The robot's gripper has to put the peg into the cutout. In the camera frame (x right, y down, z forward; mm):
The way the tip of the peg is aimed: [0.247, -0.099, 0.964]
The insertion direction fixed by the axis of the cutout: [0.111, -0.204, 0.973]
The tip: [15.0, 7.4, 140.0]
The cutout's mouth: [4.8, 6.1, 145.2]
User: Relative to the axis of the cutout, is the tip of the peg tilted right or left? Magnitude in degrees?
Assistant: 8.0 degrees right
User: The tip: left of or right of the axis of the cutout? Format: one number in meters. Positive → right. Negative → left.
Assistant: +0.011
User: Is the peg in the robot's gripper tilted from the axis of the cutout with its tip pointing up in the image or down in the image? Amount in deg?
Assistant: 5.8 degrees down
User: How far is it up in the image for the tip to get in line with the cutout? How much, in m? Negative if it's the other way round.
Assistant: 0.000
